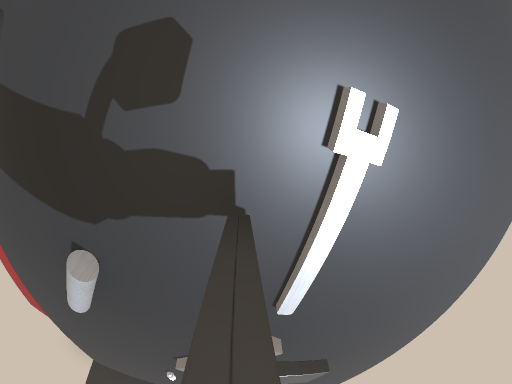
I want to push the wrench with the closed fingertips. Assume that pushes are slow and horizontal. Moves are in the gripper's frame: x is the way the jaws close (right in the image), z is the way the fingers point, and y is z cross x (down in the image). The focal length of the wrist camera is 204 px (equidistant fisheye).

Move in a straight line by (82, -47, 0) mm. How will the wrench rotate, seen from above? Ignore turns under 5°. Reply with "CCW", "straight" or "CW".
CW

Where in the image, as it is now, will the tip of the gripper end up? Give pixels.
(389, 141)

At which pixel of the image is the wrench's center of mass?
(327, 227)

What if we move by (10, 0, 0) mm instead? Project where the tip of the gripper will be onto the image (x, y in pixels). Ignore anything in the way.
(257, 216)

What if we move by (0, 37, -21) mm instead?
(240, 290)
